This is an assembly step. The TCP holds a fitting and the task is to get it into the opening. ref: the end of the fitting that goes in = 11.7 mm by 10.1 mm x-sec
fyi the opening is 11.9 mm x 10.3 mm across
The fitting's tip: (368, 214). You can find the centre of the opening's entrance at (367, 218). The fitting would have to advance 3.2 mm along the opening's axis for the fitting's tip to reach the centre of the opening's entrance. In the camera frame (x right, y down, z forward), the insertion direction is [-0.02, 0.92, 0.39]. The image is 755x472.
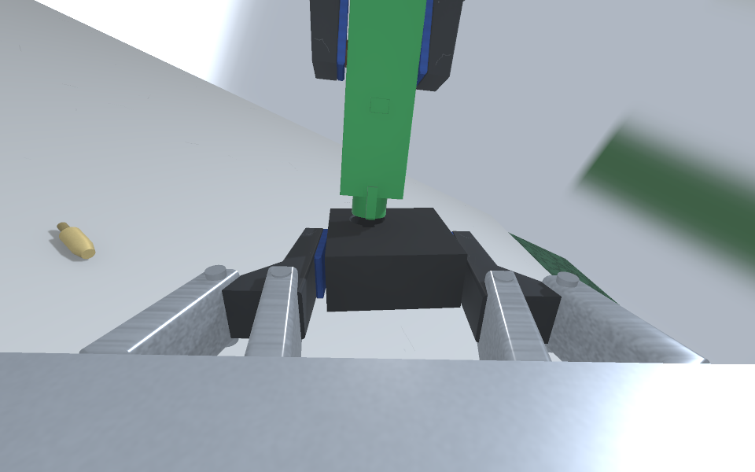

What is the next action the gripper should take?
Tilt the fitting's back end 4 degrees left and 7 degrees toward the camera, pivoting on its tip. Move the fitting 5.2 mm away from the camera. Then slide it straight in.
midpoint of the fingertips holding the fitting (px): (379, 77)
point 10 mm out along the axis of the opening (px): (367, 187)
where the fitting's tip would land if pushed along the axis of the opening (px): (368, 224)
